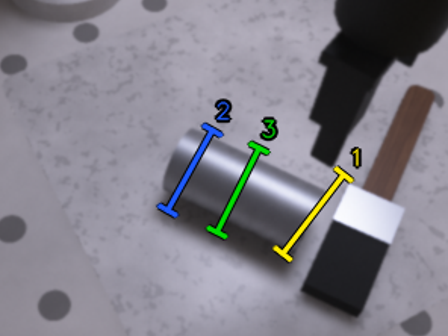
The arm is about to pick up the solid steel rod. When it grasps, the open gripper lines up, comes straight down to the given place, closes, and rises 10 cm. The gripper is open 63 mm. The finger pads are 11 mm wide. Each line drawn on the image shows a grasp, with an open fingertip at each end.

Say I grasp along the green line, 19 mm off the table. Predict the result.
It's held firmly, and lifts cleanly.
